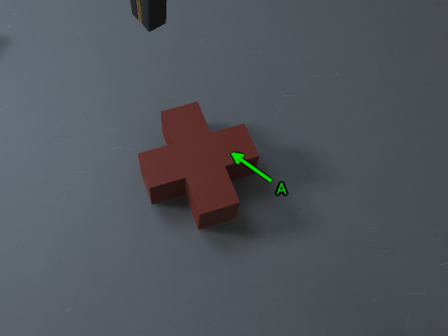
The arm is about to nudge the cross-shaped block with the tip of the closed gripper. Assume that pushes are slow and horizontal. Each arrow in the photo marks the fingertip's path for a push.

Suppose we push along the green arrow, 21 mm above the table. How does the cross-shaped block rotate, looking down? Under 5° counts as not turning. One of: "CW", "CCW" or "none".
CCW
